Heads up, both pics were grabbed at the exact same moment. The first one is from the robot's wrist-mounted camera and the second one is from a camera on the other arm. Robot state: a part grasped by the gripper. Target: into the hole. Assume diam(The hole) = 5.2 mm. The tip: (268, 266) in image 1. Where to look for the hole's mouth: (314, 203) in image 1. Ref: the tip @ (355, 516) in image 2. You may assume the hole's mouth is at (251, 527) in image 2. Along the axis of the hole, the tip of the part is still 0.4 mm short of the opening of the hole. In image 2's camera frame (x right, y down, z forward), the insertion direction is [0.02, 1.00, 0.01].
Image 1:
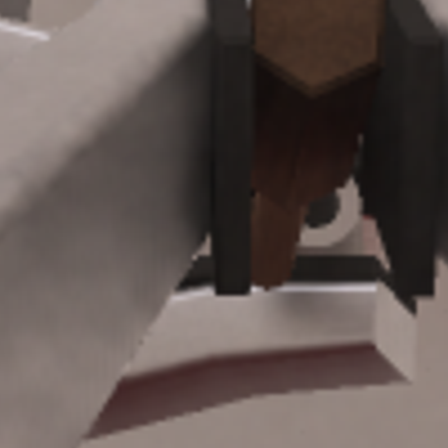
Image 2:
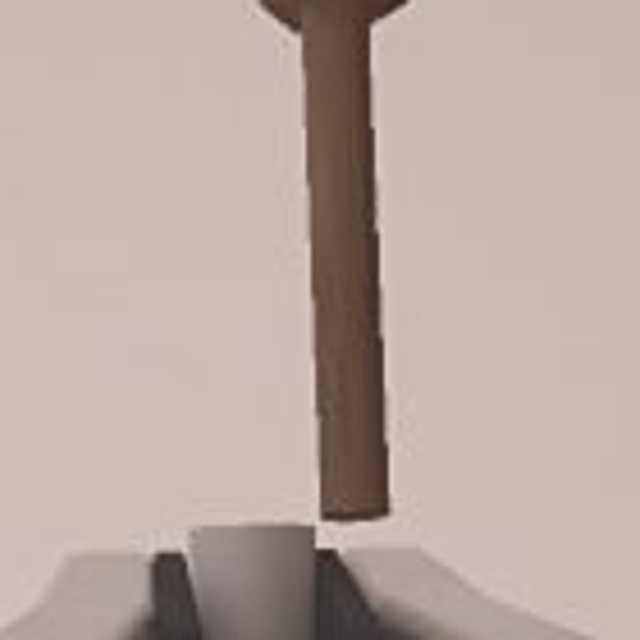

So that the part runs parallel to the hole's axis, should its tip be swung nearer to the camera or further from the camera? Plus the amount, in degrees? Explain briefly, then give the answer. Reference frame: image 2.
Tip at (355, 516)
30 mm back along its center line: (338, 101)
If it were straight, that would be at (349, 84)
The difference has a component of 13.1 px further from the camera
At about 3.71 px/mm, that's 13.1 / 3.71 = 3.5 mm
Its rear end leans asin(3.5 / 30) = 7° that way, so its tip points nearer to the camera
Final answer: further, 7°

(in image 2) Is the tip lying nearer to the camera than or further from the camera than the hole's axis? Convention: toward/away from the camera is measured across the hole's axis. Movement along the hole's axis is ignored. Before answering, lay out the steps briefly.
Image 2: tip at (355, 516), hole at (251, 527)
Image 1: tip at (268, 266), hole at (314, 203)
Let g be the gap along the axis, d the offset away from image 2's camera, and s the offset to the right in image 2
s ≈ 7.3 mm
In image 2 it looks 0.6 mm out along the axis: 1.0 g - 0.05 d = 0.6
In image 1 it looks -5.6 mm across the axis (right is positive): 0.95 d - 0.31 s = -5.6
Solving: g = 0.4 mm, d = -3.5 mm
Final answer: nearer

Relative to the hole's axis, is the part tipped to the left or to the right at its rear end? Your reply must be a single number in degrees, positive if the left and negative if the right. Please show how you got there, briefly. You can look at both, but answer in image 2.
Tip at (355, 516)
30 mm back along its center line: (338, 101)
If it were straight, that would be at (349, 84)
The difference has a component of 10.1 px to the left
At about 14.34 px/mm, that's 10.1 / 14.34 = 0.7 mm
Its rear end leans asin(0.7 / 30) = 1° that way, so its tip points to the right
Final answer: 1

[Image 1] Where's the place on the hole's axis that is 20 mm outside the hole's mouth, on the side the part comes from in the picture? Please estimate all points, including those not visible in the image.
(304, 141)

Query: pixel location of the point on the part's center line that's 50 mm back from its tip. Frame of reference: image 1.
(301, 97)

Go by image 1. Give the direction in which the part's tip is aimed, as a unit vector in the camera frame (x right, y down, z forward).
[0.04, 0.38, 0.92]

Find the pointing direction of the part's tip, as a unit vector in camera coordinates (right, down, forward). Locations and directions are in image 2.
[0.03, 0.99, -0.11]

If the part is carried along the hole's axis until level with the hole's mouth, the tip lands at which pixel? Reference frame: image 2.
(355, 522)

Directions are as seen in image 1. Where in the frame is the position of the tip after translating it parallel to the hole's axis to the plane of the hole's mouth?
(268, 267)

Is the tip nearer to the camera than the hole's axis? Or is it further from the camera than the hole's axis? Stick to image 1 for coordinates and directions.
nearer

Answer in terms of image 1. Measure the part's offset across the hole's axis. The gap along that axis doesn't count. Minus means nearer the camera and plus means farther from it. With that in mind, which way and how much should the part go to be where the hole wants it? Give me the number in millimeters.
+5.6 mm
